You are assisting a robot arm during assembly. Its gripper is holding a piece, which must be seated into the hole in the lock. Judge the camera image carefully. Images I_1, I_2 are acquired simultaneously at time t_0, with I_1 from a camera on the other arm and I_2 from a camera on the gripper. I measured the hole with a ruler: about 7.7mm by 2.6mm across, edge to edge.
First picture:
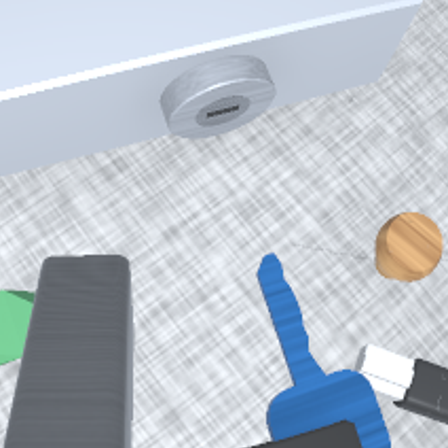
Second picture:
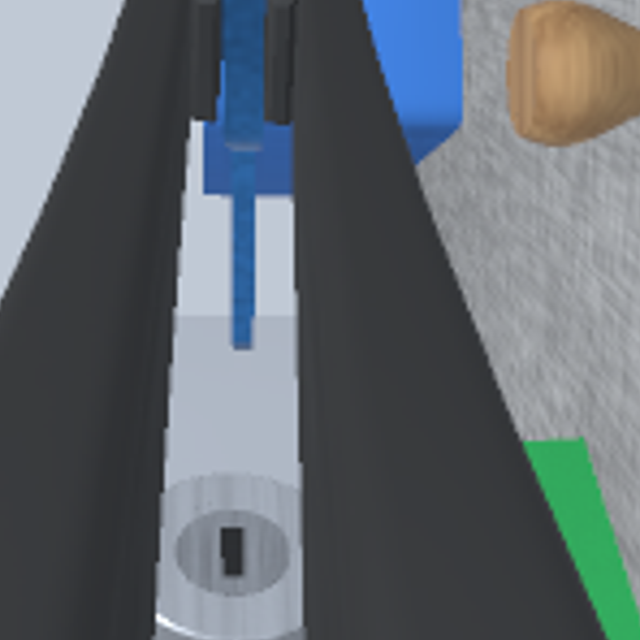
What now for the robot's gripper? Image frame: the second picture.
Twist the piece 2° counterclockwise, as seen from its back end. Shift the piece 0.06 cm left and 0.13 cm away from the camera. Then slide it straight in.
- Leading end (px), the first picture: [268, 255]
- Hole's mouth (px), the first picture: [222, 111]
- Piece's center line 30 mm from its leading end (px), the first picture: [315, 392]
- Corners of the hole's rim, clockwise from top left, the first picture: [207, 112], [239, 104], [238, 110], [206, 118]
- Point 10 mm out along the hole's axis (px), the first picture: [237, 150]
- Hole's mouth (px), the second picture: [232, 551]
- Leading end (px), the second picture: [243, 342]
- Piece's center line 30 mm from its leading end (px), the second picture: [244, 76]
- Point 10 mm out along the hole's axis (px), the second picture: [234, 495]
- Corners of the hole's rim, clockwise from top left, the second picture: [220, 526], [243, 526], [245, 577], [222, 577]
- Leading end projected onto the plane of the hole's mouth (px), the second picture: [237, 560]
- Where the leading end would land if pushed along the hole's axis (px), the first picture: [217, 113]
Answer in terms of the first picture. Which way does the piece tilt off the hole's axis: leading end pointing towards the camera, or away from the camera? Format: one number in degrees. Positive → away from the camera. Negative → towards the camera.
1
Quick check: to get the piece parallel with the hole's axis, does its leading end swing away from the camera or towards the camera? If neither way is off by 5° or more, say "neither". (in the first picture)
neither
